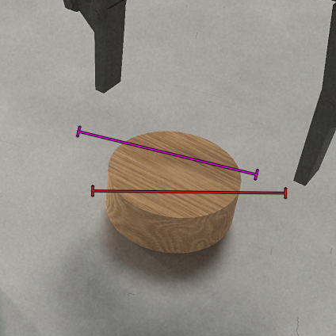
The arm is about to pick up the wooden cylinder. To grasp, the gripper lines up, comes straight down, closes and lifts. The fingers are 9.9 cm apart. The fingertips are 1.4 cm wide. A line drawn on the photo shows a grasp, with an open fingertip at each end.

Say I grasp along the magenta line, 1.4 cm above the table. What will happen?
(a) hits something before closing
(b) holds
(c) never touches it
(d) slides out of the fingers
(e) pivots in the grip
d
